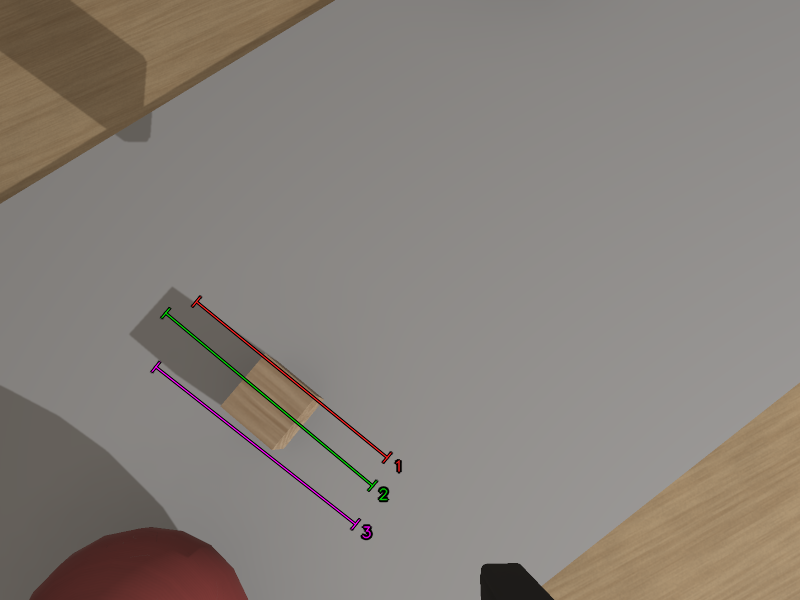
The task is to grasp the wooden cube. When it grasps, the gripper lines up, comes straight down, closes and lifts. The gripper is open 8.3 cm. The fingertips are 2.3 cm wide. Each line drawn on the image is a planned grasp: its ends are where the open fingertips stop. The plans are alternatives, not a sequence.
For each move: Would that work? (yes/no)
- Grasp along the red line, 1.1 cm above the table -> yes
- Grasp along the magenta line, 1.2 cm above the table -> yes
